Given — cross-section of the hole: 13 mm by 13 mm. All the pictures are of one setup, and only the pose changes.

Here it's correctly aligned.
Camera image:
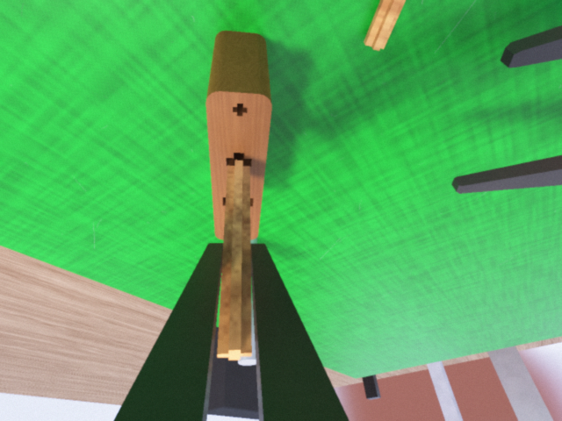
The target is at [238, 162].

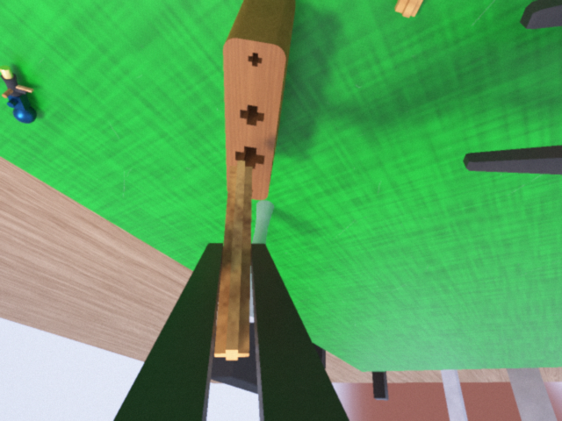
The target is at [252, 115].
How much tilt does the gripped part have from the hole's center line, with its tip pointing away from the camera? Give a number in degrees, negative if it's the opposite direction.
5
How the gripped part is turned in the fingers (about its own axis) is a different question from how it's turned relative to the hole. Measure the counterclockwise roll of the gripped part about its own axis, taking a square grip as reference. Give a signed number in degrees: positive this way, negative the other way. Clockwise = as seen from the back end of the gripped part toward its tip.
0
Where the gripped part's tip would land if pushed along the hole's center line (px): [250, 132]

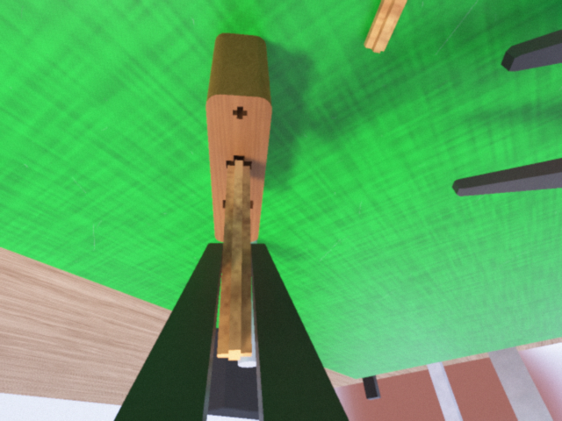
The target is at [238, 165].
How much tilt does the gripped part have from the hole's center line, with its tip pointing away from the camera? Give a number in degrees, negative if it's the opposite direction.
0
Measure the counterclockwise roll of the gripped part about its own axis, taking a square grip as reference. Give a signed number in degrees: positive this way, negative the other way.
0
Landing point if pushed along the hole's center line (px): [238, 164]
